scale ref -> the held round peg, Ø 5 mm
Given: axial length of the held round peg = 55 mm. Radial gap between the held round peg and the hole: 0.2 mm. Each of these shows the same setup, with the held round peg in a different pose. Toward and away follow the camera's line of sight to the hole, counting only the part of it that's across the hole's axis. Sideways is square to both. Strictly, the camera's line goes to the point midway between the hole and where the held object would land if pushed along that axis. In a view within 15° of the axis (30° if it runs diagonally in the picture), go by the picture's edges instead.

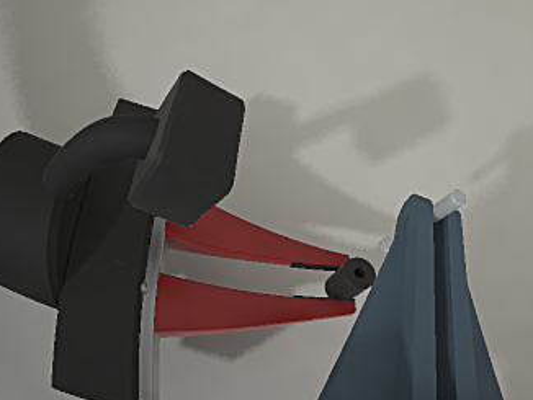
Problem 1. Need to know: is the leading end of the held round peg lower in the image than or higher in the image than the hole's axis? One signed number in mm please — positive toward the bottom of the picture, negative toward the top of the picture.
-3.8
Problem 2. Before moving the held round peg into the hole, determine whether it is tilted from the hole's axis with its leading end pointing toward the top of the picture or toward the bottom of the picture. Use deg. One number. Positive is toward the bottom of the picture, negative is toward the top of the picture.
-7.9
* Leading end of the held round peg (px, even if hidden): [383, 246]

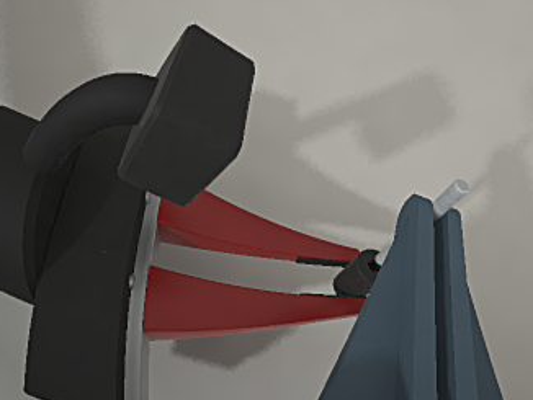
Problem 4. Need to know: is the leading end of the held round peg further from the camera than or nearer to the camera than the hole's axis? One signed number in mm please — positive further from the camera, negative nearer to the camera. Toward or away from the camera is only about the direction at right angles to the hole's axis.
0.0
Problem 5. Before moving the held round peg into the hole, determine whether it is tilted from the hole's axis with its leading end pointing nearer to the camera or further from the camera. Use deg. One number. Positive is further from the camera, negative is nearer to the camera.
0.0
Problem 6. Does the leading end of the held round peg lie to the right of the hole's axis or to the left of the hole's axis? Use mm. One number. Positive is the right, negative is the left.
0.0
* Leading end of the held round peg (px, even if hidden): [380, 260]

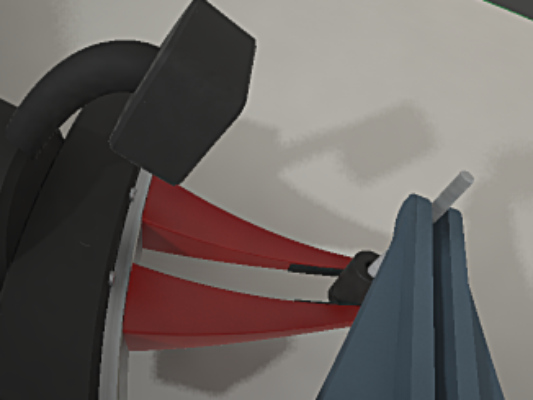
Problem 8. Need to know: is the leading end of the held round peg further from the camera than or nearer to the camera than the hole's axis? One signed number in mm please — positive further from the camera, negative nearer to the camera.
-2.9
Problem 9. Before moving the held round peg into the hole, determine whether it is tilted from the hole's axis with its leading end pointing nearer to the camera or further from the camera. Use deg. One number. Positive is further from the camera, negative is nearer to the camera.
-4.2
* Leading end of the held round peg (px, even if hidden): [373, 272]

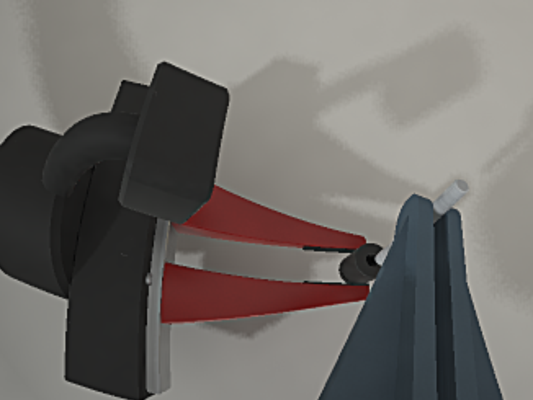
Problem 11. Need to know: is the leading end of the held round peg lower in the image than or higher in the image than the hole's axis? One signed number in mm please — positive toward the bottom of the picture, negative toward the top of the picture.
+2.2
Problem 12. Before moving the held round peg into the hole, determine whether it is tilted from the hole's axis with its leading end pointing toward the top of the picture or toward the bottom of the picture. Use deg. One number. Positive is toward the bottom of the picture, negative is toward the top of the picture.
+12.3
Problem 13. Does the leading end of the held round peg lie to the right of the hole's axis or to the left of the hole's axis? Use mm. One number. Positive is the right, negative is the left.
-0.1
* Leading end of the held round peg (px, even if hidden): [380, 260]

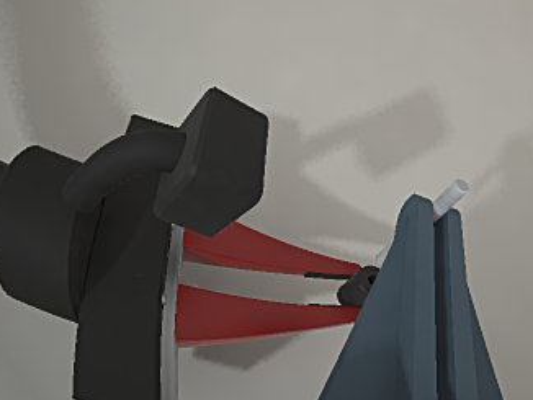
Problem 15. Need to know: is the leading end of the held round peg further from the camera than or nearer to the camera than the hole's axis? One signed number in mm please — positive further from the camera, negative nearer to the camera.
-9.8
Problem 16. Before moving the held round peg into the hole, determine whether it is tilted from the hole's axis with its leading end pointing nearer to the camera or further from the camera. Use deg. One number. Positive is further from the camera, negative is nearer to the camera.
0.0
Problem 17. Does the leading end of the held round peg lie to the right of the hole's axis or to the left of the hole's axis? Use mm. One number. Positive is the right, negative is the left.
-4.3
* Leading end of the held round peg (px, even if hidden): [380, 260]

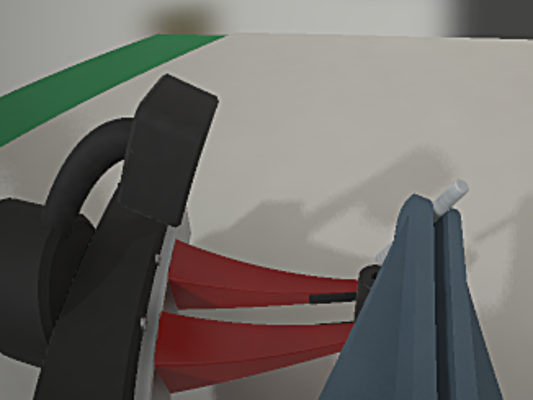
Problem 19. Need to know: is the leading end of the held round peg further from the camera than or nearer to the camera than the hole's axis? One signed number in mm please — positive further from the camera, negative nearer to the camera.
+1.7
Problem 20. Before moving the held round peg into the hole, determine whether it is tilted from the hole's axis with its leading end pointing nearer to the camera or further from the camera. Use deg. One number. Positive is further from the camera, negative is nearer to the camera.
+19.8
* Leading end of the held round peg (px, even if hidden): [380, 260]

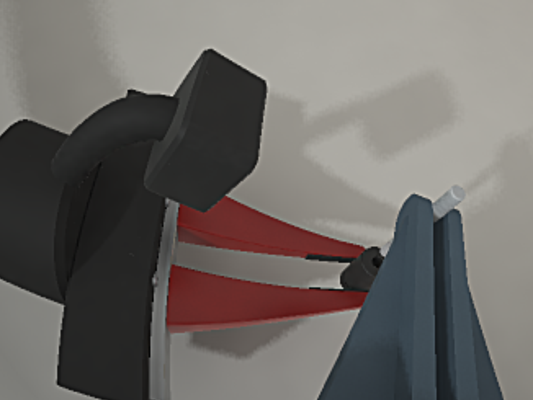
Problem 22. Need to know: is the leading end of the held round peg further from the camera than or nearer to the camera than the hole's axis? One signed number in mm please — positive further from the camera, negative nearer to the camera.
-4.1
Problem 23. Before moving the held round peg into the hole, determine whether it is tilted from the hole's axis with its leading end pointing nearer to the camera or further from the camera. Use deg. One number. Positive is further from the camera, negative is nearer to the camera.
+5.7
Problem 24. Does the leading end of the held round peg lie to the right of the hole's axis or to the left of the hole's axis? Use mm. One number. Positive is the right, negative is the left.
-1.0
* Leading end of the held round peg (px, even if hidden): [385, 252]

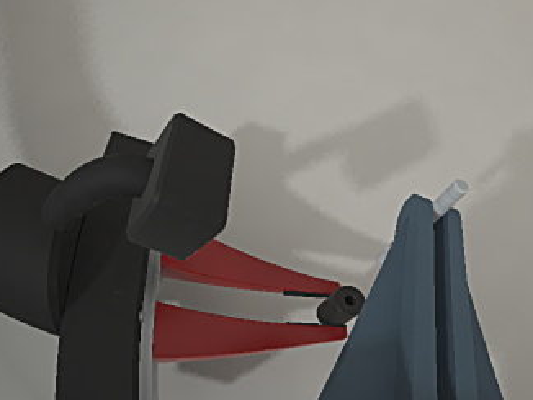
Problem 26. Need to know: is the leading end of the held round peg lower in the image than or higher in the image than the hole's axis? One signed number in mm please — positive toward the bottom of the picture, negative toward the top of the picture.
-4.5
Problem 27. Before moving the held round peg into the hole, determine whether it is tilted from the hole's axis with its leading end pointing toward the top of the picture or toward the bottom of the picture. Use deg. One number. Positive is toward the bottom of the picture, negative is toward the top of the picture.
0.0
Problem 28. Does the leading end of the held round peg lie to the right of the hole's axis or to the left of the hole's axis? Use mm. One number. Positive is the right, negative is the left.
-2.5
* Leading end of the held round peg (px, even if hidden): [381, 260]
